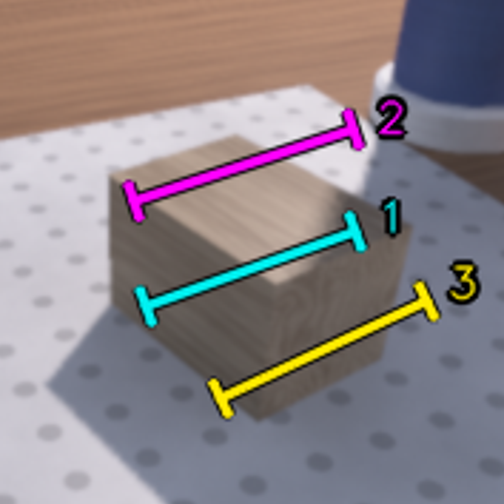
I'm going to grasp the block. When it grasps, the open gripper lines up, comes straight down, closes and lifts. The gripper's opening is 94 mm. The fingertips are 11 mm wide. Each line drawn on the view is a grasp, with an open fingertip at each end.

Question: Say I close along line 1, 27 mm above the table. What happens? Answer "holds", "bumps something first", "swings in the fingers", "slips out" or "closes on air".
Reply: holds
